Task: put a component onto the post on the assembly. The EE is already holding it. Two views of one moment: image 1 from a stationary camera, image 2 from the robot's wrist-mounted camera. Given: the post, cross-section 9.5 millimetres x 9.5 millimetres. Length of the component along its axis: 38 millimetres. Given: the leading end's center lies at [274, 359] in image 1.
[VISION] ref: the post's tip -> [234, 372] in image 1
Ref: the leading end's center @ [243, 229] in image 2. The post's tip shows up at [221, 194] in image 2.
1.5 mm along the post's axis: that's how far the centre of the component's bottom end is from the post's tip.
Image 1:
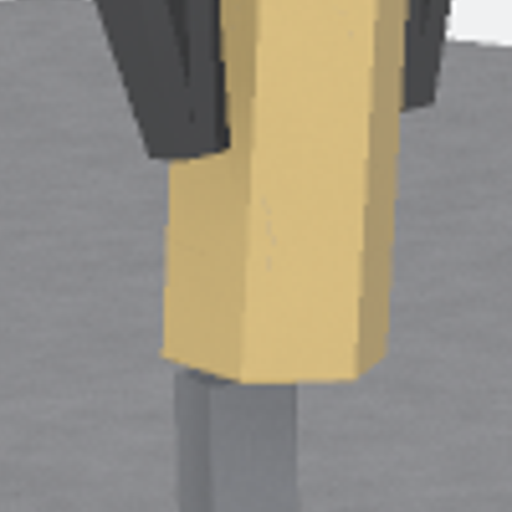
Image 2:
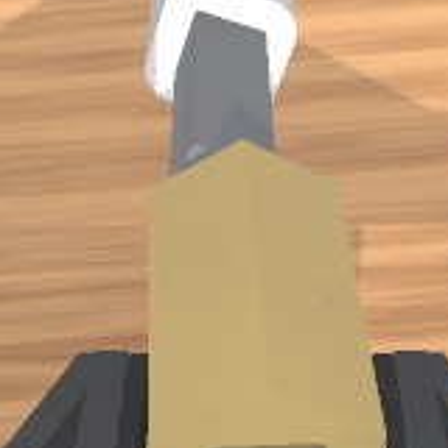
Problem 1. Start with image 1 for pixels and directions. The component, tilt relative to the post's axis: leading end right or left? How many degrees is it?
left, 4 degrees
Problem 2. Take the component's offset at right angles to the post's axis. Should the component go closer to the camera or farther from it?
Farther
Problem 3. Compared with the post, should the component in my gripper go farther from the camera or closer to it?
It should go farther from the camera.
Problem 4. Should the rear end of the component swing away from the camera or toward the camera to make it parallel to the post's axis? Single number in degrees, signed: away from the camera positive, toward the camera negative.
+1
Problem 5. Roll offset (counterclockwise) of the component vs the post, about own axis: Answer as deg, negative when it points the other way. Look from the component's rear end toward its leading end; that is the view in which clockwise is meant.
+19
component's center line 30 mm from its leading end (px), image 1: [290, 53]
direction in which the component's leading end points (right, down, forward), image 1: [-0.05, 0.93, 0.37]
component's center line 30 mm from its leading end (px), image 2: [261, 421]
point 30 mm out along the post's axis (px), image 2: [222, 363]
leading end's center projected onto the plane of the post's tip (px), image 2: [242, 222]
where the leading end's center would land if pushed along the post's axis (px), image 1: [275, 374]
